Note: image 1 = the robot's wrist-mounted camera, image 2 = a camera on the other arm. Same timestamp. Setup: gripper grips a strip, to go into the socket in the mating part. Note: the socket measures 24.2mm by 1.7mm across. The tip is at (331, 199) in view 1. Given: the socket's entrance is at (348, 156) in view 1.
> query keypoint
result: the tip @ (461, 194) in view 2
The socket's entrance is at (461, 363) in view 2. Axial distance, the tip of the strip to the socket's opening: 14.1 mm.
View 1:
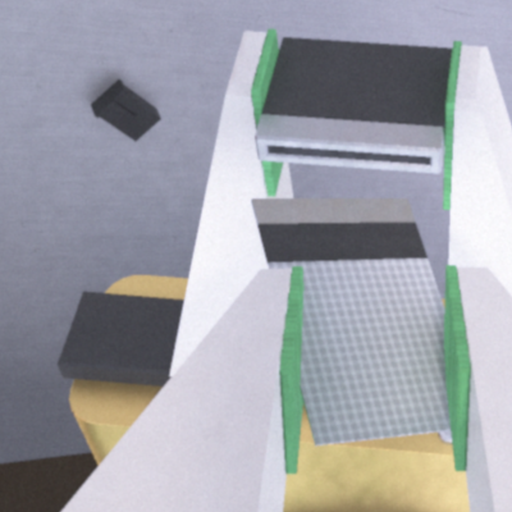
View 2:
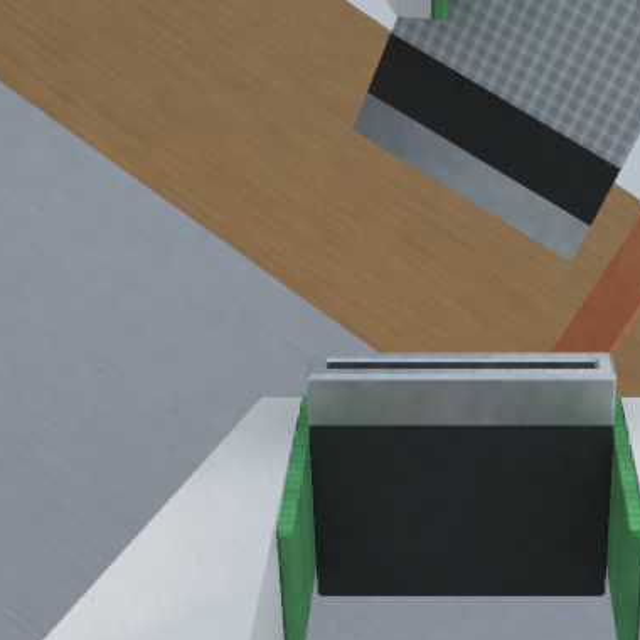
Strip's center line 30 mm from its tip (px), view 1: (391, 396)
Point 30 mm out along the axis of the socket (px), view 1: (316, 316)
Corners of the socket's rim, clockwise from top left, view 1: (266, 146), (429, 158), (429, 166), (267, 154)
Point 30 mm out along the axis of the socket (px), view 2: (461, 28)
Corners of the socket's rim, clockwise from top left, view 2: (328, 358), (594, 358), (596, 367), (326, 367)
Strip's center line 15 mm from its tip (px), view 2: (528, 48)
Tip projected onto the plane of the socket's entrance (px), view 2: (461, 338)
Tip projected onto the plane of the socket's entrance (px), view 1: (346, 129)

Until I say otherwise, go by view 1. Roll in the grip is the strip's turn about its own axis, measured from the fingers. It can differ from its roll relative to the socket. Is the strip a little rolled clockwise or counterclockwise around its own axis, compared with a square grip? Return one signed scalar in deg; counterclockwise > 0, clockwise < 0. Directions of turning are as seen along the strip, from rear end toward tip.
-22

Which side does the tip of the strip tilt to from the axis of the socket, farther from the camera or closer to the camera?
Closer

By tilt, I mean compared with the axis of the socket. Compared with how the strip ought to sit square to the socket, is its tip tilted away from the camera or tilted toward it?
Toward it

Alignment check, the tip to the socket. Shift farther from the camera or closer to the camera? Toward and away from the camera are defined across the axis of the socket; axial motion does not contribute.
Farther

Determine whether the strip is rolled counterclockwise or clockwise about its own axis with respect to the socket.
Clockwise

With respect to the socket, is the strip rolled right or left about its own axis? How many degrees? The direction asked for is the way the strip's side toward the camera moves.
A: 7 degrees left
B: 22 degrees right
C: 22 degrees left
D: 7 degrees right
B

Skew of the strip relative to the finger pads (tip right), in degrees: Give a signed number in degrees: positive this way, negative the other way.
-15

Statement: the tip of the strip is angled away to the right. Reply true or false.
false
